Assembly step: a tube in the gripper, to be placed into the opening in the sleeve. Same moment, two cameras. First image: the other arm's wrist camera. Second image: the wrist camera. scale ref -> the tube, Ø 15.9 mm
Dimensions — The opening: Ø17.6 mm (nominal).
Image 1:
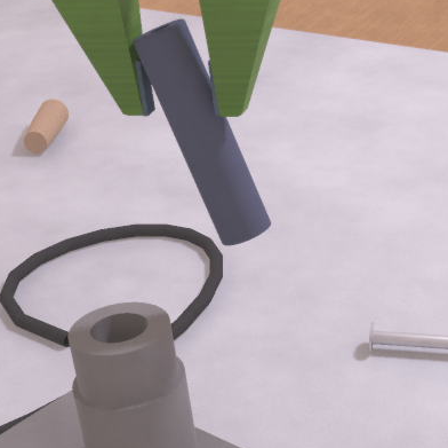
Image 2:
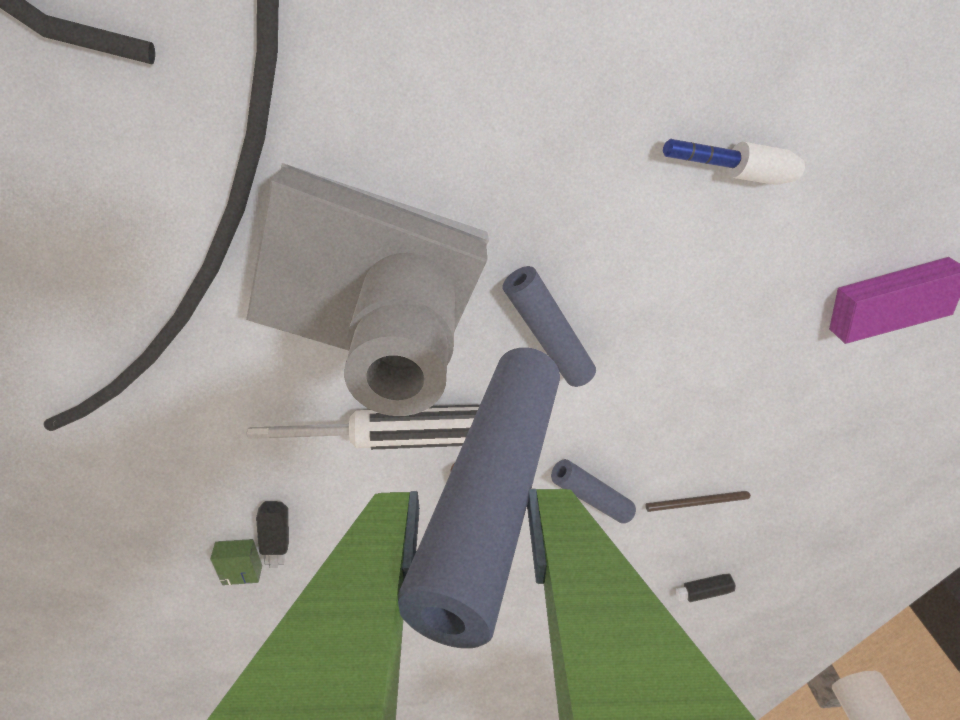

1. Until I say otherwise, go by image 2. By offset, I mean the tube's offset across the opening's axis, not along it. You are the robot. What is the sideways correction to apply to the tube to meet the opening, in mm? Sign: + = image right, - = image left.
-36.3 mm

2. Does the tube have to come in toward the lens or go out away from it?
out

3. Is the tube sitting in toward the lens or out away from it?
in

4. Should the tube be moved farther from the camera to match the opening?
Yes

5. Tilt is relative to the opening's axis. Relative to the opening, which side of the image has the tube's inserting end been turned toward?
Right

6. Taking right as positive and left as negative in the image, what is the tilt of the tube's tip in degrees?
17°

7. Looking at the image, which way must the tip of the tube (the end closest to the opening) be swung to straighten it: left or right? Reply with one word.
left
